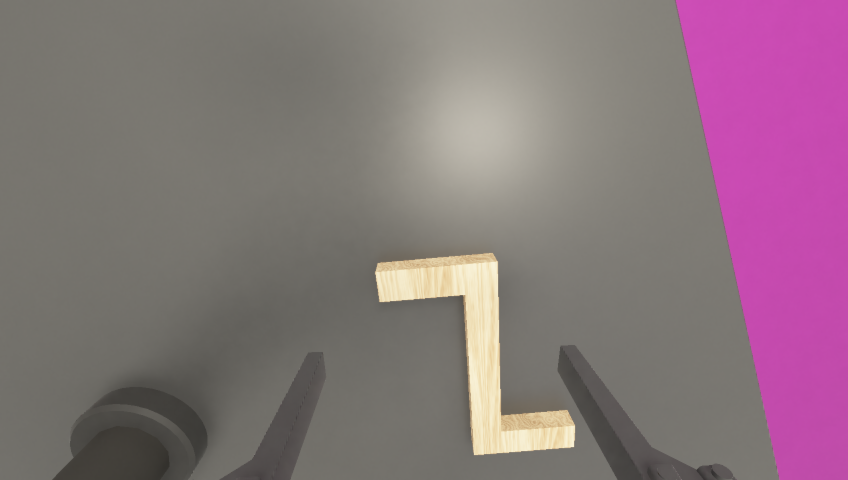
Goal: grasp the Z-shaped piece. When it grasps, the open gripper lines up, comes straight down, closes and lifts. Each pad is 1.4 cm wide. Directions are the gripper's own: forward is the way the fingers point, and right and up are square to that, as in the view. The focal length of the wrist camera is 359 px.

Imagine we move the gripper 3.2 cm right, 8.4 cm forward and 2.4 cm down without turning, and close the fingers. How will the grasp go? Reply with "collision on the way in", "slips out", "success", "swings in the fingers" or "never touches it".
success

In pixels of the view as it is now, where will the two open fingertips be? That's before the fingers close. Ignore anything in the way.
(405, 313) and (555, 309)

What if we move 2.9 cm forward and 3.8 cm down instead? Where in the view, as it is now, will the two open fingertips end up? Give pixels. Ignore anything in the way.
(345, 388) and (532, 382)

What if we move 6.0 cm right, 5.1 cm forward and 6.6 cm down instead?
(450, 396) and (612, 391)
